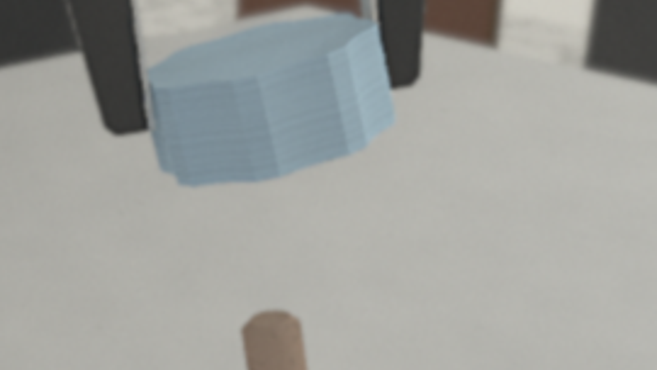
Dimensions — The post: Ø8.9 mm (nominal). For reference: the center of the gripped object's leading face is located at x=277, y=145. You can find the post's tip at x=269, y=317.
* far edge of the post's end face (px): x=268, y=310
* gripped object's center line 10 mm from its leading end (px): x=261, y=79
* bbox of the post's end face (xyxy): [249, 309, 289, 325]
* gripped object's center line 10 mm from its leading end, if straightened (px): x=268, y=78
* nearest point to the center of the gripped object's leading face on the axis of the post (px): x=246, y=164
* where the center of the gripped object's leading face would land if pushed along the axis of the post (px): x=298, y=295

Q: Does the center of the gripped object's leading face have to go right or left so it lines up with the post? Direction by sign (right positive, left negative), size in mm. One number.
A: -4.7

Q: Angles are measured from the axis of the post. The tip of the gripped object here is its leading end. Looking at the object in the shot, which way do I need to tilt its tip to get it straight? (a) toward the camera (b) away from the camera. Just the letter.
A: b

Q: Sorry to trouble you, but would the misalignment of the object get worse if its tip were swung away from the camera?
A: No

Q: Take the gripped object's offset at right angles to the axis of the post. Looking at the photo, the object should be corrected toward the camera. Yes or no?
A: Yes

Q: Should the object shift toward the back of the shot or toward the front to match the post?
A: Toward the front

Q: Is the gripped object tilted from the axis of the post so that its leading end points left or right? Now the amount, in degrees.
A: right, 5°

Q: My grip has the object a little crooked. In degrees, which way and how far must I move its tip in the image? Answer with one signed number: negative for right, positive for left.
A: 5°
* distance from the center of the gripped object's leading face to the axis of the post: 8.5 mm
